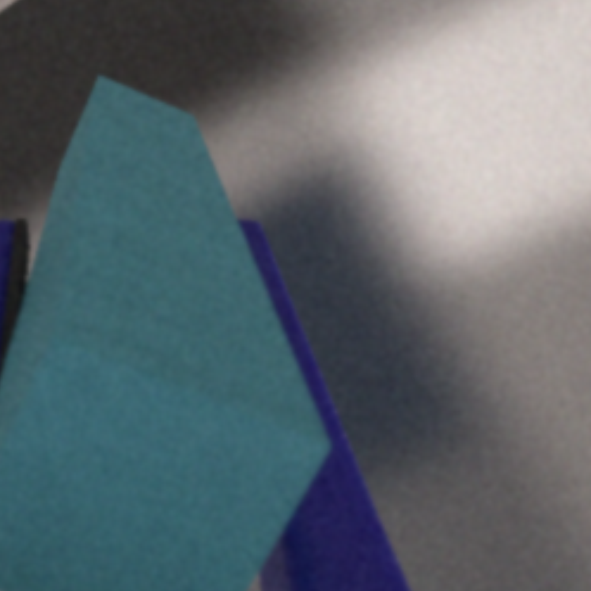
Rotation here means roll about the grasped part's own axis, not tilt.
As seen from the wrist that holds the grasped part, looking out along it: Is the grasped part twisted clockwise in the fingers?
Yes

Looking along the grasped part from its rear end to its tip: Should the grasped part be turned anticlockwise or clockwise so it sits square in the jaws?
Anticlockwise
